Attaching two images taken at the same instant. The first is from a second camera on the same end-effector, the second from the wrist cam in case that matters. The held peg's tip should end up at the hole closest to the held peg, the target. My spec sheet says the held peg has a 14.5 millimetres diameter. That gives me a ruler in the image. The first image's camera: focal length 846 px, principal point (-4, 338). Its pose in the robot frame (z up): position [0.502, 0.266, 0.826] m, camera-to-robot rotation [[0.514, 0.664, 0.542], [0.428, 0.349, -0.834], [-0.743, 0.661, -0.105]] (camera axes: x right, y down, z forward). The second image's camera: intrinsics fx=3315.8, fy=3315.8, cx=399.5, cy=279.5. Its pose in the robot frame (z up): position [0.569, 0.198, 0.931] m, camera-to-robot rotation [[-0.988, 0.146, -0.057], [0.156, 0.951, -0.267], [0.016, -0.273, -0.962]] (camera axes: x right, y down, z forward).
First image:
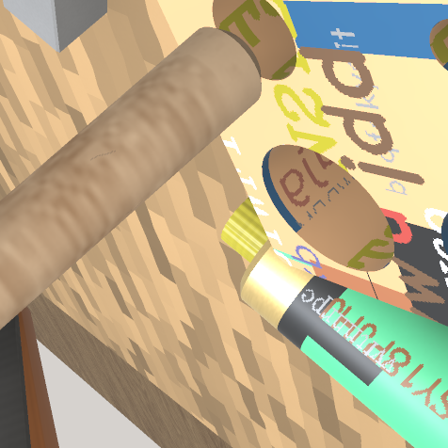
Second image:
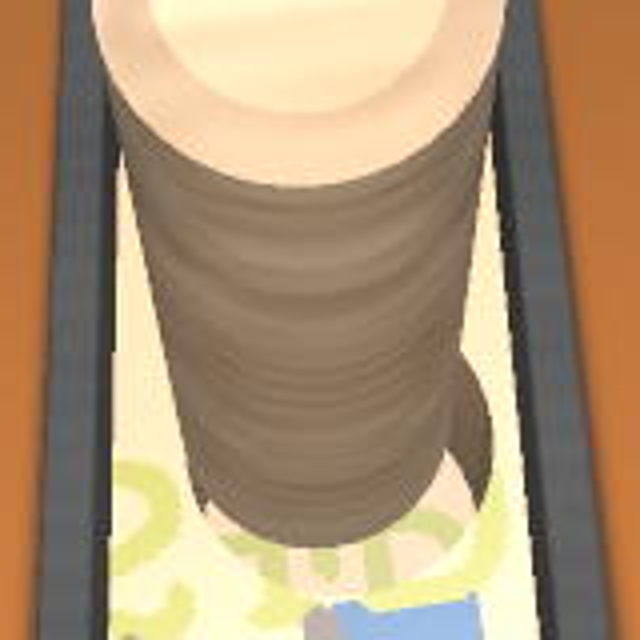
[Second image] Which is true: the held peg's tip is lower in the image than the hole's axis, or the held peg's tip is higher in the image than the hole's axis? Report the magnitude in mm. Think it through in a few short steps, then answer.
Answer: Tip at (315, 424), hole at (339, 443)
Gap along the axis ≈ 4.4 mm
Pushed straight in, it lands at (316, 442)
Its miss has a component of 0.9 px toward the top of the picture
Scale that way ≈ 17.6 px/mm
Offset = 0.9 / 17.6 = 0.1 mm
Final answer: 0.1 mm higher
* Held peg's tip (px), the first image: (235, 58)
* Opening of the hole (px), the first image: (253, 34)
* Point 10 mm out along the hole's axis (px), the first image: (207, 74)
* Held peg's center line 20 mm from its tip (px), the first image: (142, 140)
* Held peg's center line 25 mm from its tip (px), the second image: (310, 301)
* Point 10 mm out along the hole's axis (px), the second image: (339, 400)
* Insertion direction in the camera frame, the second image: [-0.02, 0.27, 0.96]
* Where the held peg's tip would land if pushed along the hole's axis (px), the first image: (254, 41)
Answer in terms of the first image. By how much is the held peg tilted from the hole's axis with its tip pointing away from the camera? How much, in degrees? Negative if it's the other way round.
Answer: 0
